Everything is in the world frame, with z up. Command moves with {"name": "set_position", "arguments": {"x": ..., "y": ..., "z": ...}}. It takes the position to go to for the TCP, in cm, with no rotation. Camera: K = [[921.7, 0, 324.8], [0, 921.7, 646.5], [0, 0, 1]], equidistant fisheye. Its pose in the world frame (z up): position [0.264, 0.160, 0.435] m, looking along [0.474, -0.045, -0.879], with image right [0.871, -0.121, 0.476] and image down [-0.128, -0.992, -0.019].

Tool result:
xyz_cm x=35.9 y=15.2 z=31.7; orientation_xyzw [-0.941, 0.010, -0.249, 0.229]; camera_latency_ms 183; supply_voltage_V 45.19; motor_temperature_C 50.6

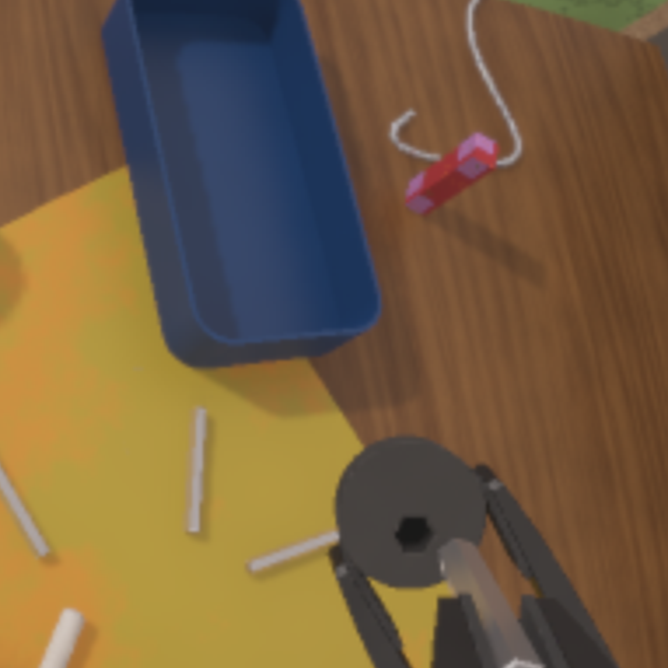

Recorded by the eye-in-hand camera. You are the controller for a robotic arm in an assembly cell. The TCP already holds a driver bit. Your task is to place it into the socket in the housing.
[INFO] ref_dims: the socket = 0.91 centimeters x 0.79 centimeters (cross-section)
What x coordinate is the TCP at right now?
35.9

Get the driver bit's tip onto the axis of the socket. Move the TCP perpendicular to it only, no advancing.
{"name": "set_position", "arguments": {"x": 35.4, "y": 15.2, "z": 31.4}}
